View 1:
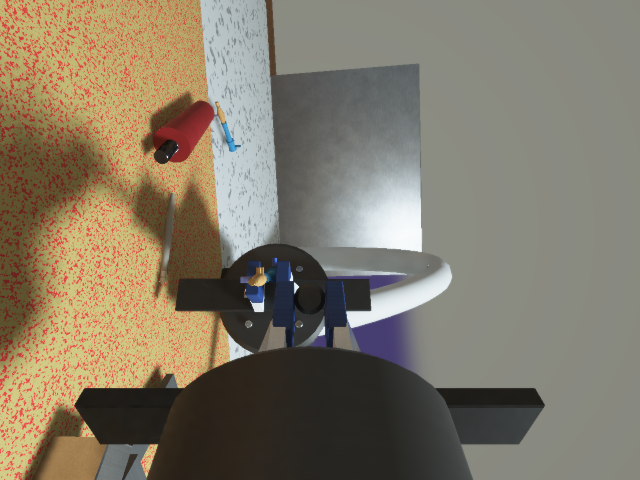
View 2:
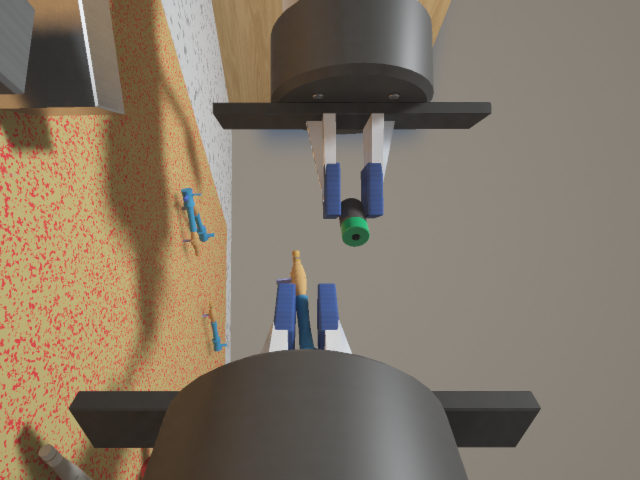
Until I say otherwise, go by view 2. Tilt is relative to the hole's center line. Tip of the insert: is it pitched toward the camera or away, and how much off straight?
Toward, 11°
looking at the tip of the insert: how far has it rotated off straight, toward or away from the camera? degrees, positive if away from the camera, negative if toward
-11°
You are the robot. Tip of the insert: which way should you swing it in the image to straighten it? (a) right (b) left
a
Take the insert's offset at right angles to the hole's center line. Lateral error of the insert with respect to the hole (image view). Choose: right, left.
Left
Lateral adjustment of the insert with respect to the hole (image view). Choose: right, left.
Right
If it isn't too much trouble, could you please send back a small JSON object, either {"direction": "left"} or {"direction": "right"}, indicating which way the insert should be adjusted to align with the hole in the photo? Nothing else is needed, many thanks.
{"direction": "right"}
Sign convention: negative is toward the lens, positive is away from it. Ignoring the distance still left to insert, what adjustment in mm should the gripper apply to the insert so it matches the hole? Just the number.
-5.9
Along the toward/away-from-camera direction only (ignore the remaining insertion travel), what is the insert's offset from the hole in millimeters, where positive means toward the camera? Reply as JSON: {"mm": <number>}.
{"mm": -5.9}
